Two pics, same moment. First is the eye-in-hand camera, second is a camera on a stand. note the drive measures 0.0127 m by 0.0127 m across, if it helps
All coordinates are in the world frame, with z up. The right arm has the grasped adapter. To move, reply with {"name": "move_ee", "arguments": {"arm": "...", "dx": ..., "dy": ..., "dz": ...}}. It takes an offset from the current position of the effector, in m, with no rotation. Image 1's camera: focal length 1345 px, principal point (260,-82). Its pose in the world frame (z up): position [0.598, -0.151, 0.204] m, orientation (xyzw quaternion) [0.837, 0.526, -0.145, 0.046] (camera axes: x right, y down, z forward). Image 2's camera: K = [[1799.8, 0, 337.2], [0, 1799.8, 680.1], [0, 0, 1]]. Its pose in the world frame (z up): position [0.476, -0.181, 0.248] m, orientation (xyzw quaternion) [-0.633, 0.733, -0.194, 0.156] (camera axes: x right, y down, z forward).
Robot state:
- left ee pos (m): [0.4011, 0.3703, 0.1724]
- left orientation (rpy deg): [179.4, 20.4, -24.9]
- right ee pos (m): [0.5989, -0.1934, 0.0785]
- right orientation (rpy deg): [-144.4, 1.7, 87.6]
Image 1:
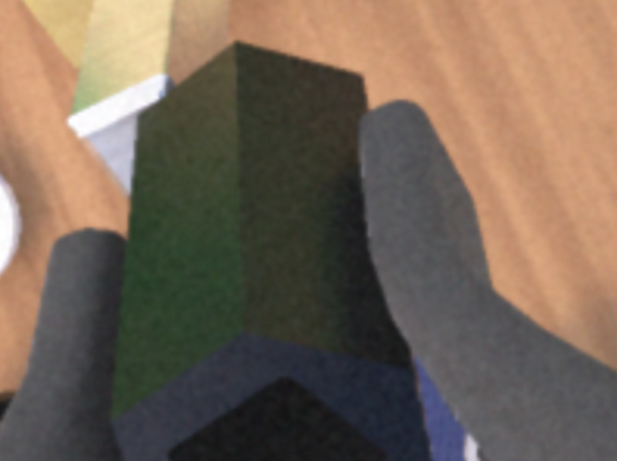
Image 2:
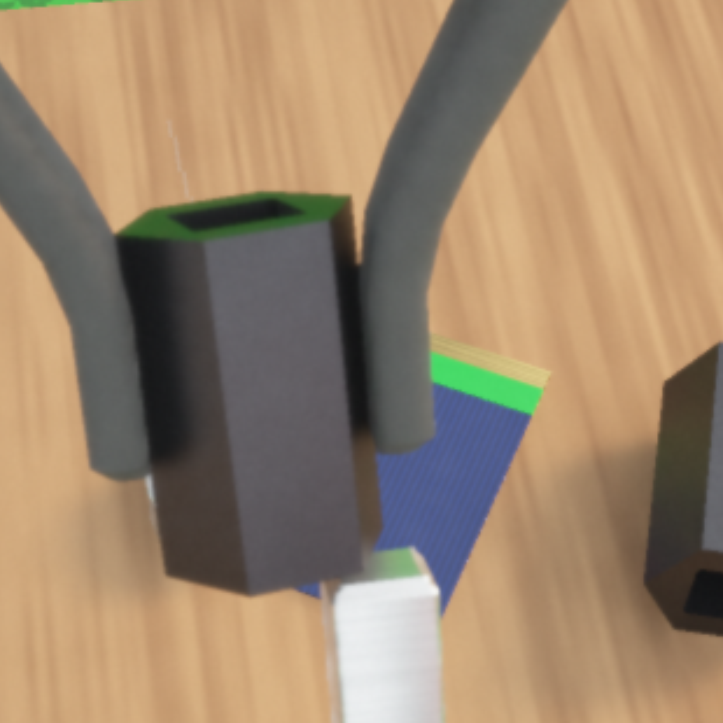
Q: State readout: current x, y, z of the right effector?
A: [0.5989, -0.1934, 0.0785]

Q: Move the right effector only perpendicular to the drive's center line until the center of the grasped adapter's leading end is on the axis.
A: {"name": "move_ee", "arguments": {"arm": "right", "dx": -0.0043, "dy": -0.0113, "dz": 0.0031}}

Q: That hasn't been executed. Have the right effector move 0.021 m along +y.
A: {"name": "move_ee", "arguments": {"arm": "right", "dx": 0.0000, "dy": 0.0210, "dz": 0.0000}}
